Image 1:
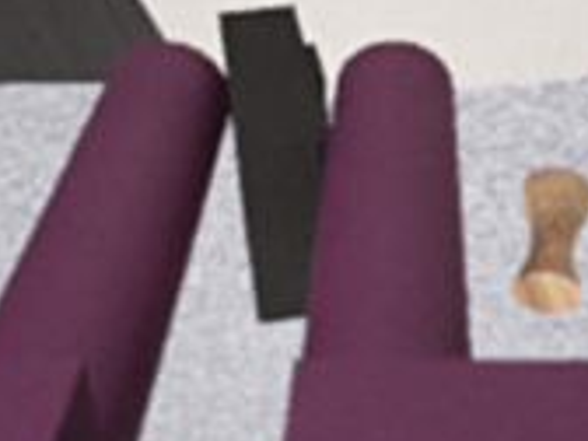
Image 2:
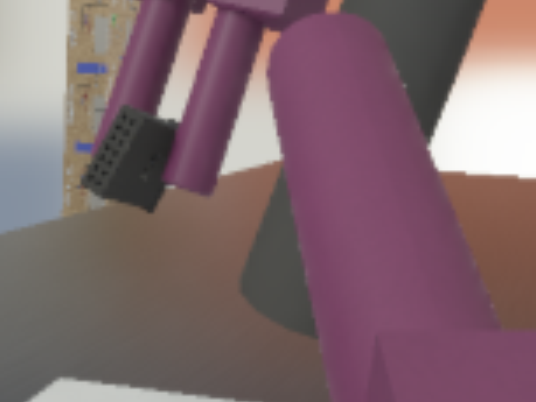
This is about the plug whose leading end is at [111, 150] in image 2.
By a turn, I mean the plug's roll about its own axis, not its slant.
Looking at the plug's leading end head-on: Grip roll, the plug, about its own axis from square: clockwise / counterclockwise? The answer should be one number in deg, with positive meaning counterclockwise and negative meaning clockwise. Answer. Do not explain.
-13
